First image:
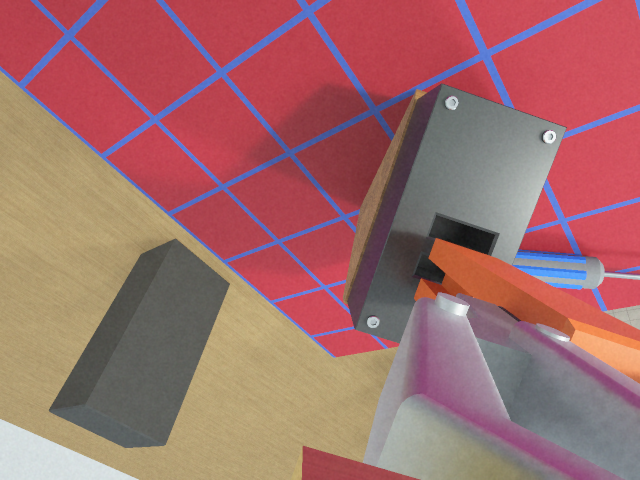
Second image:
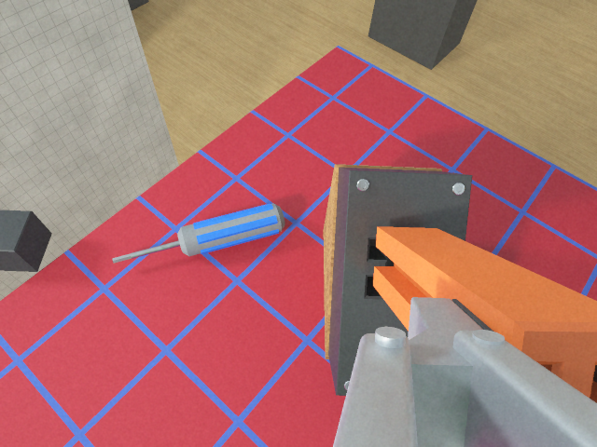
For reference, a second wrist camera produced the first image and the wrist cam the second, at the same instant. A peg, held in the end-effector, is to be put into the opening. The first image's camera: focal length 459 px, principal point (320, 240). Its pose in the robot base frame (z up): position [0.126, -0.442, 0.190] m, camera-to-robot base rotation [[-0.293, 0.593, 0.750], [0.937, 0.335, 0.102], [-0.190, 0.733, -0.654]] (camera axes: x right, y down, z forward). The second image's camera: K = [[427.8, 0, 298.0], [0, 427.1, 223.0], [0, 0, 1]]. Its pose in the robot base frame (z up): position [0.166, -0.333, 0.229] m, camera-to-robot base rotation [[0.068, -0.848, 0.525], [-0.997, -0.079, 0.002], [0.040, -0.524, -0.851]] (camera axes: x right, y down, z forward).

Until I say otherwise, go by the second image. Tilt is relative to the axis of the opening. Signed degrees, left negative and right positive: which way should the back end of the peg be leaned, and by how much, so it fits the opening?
-3°

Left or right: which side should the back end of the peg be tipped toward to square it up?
Left

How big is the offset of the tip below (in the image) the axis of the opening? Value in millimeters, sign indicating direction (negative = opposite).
-7

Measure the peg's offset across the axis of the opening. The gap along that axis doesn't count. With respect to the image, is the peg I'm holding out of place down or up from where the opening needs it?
up

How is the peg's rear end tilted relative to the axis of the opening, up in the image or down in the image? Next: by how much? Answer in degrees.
0°
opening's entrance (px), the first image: (455, 255)
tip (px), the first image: (454, 277)
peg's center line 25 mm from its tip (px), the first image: (475, 295)
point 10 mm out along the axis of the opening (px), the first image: (464, 260)
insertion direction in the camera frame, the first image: [-0.02, -0.15, 0.99]
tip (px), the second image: (403, 256)
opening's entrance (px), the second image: (397, 269)
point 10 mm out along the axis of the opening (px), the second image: (404, 276)
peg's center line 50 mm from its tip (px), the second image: (460, 300)
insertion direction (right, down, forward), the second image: [-0.02, -0.16, 0.99]
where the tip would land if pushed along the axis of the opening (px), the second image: (399, 252)
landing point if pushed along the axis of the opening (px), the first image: (448, 273)
